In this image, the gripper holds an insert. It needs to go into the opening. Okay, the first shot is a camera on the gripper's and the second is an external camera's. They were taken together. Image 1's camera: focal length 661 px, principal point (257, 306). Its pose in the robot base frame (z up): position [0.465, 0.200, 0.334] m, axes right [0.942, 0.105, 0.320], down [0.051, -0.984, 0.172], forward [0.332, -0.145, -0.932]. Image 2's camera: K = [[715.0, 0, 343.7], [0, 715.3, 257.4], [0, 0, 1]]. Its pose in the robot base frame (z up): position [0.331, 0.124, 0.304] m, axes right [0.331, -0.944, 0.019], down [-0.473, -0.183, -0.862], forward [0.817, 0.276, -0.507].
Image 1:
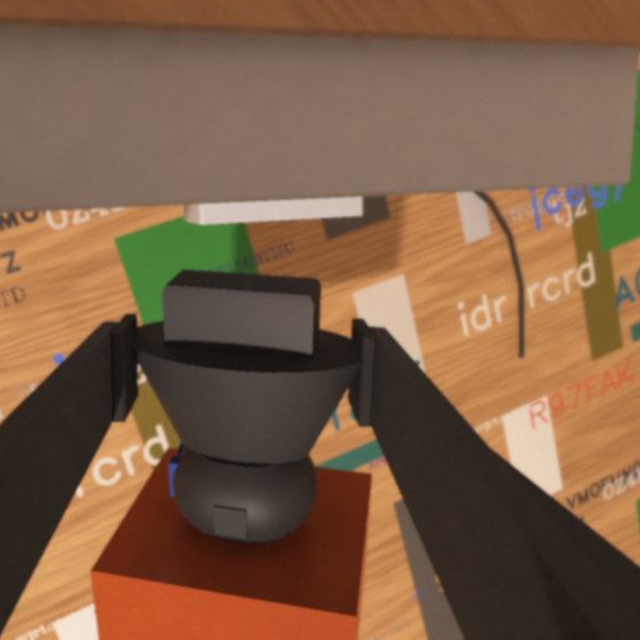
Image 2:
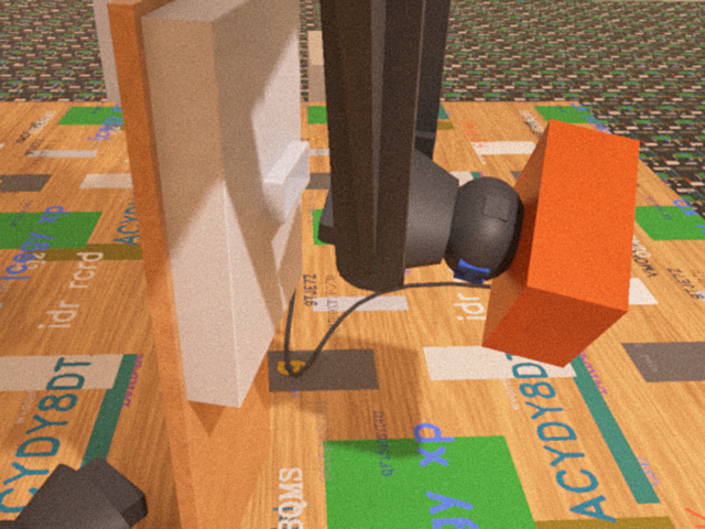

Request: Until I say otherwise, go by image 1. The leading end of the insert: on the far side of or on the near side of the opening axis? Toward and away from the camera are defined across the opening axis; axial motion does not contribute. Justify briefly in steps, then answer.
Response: Image 1: tip at (242, 281), opening at (272, 218)
Image 2: tip at (330, 190), opening at (297, 181)
Let g be the gap along the axis, d the offset away from image 1's camera, and s the offset to the right in image 1
s ≈ -6.0 mm
In image 1 it looks 11.4 mm out along the axis: 1.0 g - 0.06 d = 11.4
In image 2 it looks 1.6 mm across the axis (down is positive): 0.72 d - 0.69 s = 1.6
Solving: g = 11.2 mm, d = -3.5 mm
So: near side

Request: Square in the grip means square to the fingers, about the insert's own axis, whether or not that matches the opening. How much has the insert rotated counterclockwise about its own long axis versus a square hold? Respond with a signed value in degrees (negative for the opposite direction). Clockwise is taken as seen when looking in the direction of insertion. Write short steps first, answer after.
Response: Across its tip, its midline runs from (174, 276) to (313, 286)
Square in the fingers, that would run from (170, 282) to (314, 281)
So it's rolled about 13° counterclockwise
So: +13

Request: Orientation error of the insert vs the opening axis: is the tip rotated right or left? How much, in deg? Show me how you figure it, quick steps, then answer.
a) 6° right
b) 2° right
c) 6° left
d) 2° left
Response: Tip at (242, 281)
50 mm back along its center line: (245, 505)
If it were straight, that would be at (252, 531)
The difference has a component of 7.0 px left
At about 4.88 px/mm, that's 7.0 / 4.88 = 1.4 mm
Its rear end leans asin(1.4 / 50) = 2° that way, so its tip points right
So: b

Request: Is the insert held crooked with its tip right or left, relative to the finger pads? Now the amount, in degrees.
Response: 2° left

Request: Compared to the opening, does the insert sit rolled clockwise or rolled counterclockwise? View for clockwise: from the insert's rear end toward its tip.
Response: counterclockwise

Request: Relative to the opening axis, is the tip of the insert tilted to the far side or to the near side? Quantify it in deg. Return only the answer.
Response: 10° to the near side

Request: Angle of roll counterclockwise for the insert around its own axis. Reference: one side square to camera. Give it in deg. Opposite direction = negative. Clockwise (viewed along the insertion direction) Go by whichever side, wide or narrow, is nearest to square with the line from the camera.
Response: +14
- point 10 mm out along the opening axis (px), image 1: (274, 271)
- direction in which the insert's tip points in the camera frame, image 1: [0.00, -0.93, -0.36]
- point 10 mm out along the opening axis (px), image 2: (330, 184)
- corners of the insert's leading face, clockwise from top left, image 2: (342, 143), (340, 162), (317, 238), (318, 221)
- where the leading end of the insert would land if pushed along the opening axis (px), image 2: (291, 186)
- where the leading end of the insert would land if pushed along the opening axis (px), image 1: (240, 220)

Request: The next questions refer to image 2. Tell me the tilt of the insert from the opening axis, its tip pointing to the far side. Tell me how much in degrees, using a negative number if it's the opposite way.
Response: -6

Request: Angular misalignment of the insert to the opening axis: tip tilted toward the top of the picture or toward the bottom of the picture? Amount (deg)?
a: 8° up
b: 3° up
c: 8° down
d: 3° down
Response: a

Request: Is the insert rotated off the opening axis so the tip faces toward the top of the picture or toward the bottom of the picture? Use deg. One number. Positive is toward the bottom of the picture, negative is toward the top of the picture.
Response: -8
